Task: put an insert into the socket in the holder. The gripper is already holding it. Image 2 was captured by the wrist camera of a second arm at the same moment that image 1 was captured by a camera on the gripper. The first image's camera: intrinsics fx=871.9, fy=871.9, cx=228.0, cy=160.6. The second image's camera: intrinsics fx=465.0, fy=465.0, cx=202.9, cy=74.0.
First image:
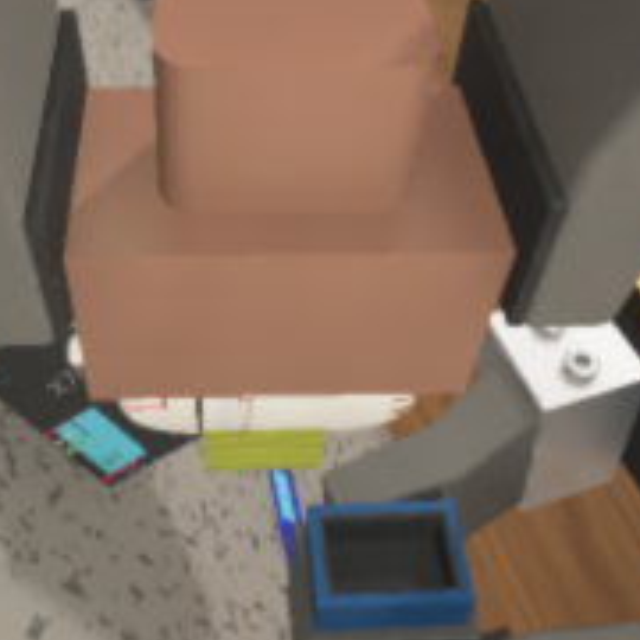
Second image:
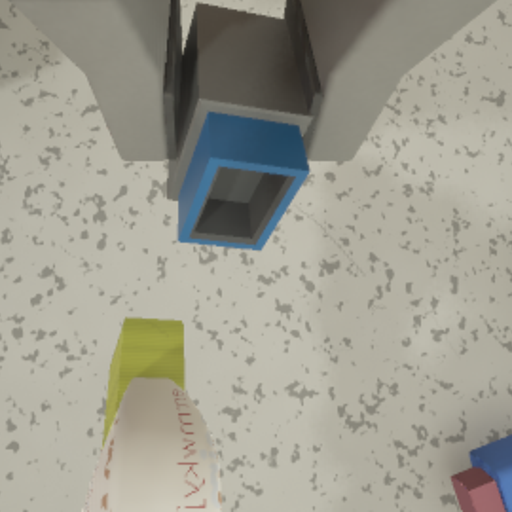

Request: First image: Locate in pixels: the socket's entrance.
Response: [388, 551]
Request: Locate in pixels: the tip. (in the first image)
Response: [259, 443]
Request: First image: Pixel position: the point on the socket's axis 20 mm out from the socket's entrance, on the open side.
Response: [409, 468]
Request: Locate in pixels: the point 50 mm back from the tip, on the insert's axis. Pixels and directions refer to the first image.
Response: [285, 121]
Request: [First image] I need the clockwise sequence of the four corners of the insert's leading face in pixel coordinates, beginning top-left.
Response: [206, 418], [310, 416], [316, 468], [206, 471]
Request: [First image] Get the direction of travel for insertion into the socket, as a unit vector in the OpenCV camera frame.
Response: [0.02, 0.73, 0.68]
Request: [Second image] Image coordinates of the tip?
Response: [145, 341]
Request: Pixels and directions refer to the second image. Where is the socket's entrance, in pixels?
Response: [238, 209]
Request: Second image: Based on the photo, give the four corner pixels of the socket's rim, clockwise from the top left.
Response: [221, 169], [289, 179], [252, 242], [193, 236]
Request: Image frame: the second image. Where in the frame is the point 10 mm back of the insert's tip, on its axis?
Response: [140, 440]
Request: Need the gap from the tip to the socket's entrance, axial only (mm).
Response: 10.5 mm
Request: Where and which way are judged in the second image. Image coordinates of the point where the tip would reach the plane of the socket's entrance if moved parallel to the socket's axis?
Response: [150, 260]
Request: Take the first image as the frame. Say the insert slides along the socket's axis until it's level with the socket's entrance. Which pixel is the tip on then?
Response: [259, 486]
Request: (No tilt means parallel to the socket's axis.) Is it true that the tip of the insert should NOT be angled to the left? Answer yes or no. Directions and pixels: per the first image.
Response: yes
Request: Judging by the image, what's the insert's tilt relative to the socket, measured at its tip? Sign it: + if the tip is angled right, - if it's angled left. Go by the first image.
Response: -2°
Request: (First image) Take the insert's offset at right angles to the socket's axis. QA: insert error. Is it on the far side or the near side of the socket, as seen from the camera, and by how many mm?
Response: Far side, 5.1 mm
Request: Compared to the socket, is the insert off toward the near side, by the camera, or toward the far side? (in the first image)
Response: Toward the far side, 5.1 mm.
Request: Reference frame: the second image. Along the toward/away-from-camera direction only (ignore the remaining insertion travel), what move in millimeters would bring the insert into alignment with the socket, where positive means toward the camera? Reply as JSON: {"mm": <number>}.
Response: {"mm": 12.4}
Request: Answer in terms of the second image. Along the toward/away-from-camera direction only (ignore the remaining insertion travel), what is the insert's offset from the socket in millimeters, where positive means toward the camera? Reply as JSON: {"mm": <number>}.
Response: {"mm": -12.4}
